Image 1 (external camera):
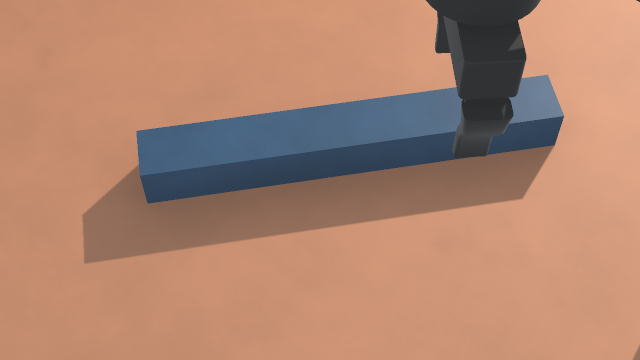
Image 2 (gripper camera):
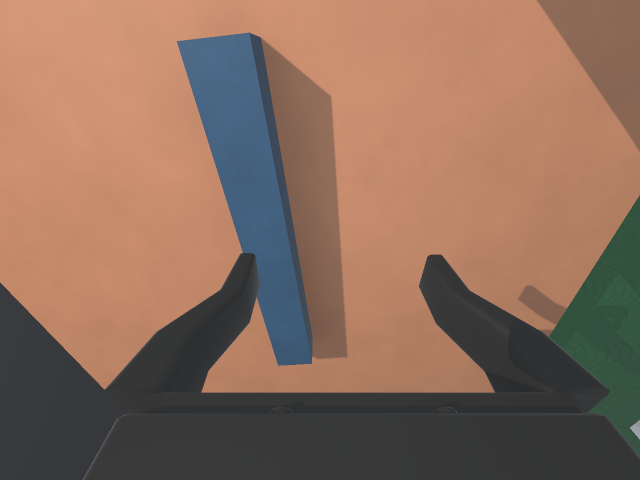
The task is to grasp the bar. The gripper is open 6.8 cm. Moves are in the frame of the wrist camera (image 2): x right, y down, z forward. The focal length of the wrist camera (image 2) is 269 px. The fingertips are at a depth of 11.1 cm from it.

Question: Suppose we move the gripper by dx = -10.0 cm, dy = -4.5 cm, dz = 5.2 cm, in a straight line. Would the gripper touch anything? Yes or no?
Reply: No

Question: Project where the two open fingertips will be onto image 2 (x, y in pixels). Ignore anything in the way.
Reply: (111, 186) and (224, 187)

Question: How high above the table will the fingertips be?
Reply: 3.9 cm

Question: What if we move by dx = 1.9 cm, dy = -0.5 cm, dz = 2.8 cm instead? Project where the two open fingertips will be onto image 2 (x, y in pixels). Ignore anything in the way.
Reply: (307, 254) and (438, 255)

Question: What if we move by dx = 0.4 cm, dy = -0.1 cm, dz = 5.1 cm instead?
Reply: (284, 259) and (396, 260)

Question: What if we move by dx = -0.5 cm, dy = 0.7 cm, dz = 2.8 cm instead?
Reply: (260, 277) and (391, 278)

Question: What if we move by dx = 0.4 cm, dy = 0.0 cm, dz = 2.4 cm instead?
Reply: (277, 265) and (413, 266)

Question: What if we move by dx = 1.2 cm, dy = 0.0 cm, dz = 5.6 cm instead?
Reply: (298, 260) and (407, 261)

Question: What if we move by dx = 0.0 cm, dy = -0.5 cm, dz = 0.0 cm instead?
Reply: (257, 259) and (422, 260)

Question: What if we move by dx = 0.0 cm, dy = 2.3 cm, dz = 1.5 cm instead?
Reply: (265, 315) and (410, 316)

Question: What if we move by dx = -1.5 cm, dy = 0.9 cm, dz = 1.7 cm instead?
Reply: (235, 286) and (378, 287)
